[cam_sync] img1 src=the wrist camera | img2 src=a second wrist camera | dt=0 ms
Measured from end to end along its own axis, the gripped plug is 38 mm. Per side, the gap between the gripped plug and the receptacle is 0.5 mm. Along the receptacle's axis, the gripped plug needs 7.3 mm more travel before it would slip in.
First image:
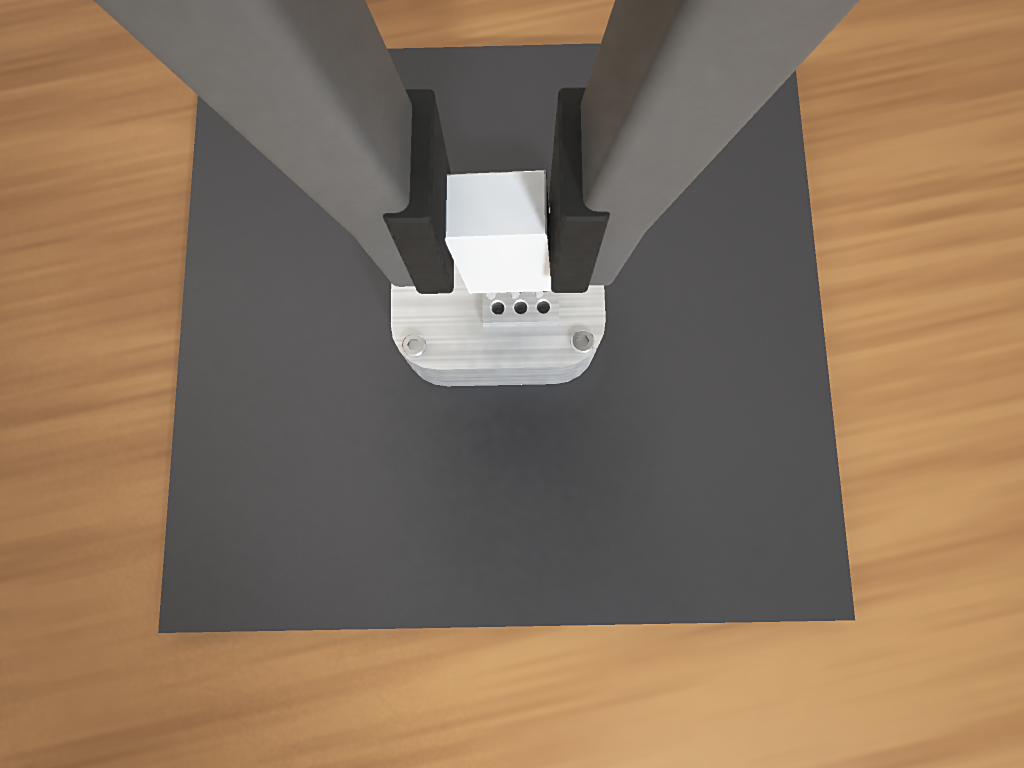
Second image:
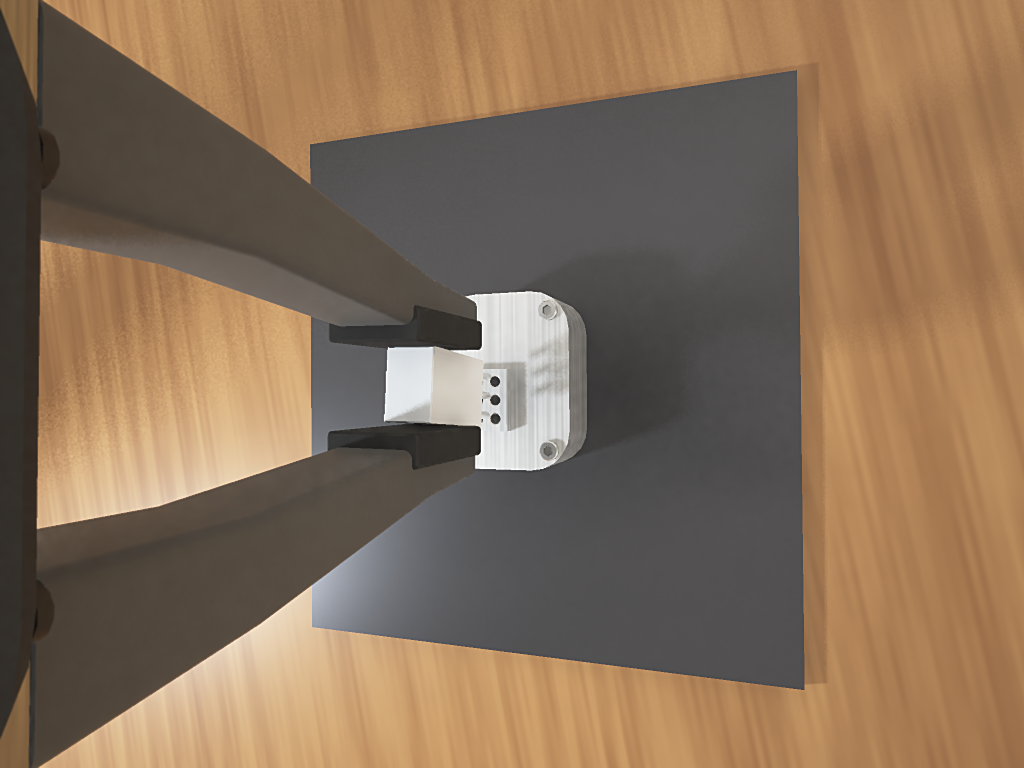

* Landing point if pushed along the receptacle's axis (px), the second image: [488, 395]
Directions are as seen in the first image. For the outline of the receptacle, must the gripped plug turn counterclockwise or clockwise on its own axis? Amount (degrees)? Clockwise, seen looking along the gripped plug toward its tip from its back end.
1° counterclockwise
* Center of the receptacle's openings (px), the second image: [486, 400]
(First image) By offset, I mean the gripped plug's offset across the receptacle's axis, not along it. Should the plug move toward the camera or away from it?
toward
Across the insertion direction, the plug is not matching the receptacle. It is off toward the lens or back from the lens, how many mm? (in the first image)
Back from the lens, 1 mm.
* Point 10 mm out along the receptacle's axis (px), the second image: [471, 400]
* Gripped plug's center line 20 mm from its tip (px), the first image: [505, 247]
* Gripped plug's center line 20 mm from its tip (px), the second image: [445, 390]
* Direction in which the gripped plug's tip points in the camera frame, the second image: [0.34, 0.08, 0.94]
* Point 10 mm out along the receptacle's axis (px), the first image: [520, 281]
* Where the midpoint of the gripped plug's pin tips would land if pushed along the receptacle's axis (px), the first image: [514, 293]
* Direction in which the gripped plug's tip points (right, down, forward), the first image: [0.08, 0.18, 0.98]
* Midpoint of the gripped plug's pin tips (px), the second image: [478, 395]
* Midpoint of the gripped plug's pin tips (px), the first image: [514, 282]
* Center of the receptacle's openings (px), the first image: [520, 296]
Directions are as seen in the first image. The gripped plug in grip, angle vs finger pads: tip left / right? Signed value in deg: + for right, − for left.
4
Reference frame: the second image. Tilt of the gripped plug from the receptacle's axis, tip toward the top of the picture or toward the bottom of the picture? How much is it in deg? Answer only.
4° down
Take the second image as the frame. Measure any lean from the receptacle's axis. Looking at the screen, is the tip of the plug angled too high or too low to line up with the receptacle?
Too low
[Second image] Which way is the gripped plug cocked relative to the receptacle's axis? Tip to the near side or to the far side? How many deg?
0°
